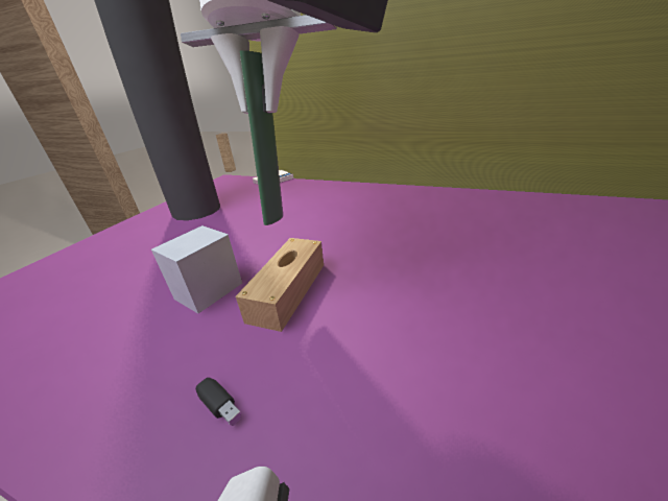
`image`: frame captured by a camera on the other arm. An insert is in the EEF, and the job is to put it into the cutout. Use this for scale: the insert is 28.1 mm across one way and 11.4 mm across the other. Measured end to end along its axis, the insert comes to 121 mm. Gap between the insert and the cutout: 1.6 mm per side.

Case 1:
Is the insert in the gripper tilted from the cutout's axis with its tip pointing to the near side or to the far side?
near side

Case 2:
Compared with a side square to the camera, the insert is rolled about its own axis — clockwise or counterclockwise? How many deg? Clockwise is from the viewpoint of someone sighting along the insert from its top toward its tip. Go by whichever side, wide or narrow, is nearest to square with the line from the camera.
32.3° clockwise

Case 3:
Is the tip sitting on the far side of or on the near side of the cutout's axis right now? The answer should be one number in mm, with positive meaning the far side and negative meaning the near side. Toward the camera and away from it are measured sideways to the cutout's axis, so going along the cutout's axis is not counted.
-12.8

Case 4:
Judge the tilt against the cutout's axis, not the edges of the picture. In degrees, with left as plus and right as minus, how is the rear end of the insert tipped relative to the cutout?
-3.9°

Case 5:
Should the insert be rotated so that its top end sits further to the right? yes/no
no
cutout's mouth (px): [288, 257]
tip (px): [273, 219]
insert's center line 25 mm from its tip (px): [270, 191]
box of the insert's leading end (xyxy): [263, 214, 283, 225]
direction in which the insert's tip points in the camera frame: [0.01, 0.88, 0.47]
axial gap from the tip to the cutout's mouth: 49.1 mm
